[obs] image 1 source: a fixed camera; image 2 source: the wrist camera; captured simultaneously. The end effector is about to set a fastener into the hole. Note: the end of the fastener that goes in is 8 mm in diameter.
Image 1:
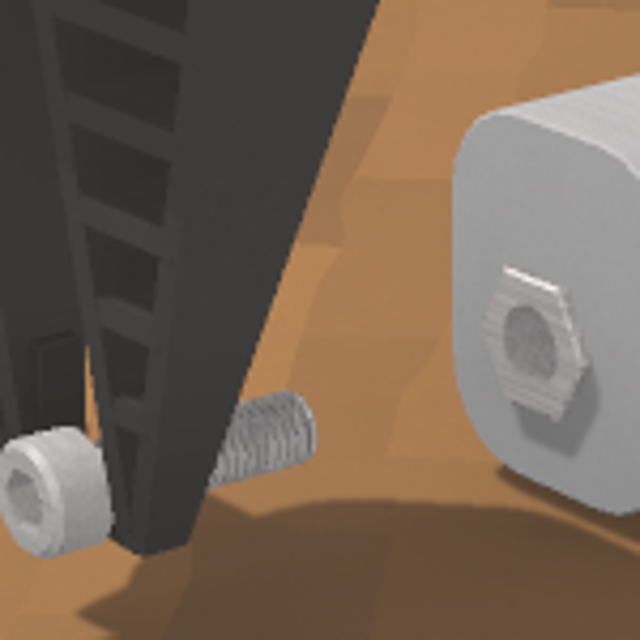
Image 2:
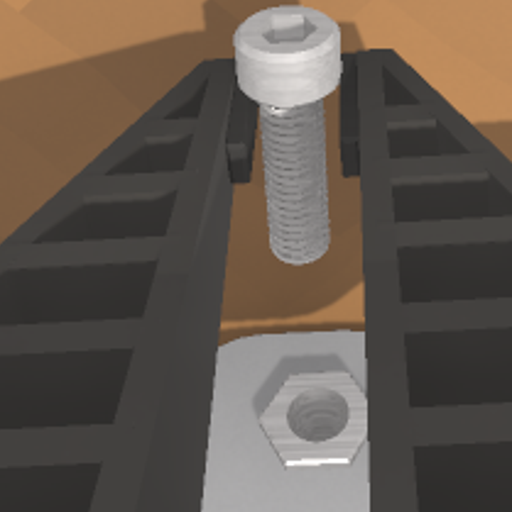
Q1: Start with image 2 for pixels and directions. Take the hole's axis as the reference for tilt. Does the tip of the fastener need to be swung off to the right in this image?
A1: Yes.
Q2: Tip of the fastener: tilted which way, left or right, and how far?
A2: 2° to the left
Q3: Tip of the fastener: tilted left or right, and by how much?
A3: Left by 2°
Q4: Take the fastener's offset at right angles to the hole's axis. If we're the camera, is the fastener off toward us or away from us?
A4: away from us
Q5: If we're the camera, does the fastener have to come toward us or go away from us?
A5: toward us
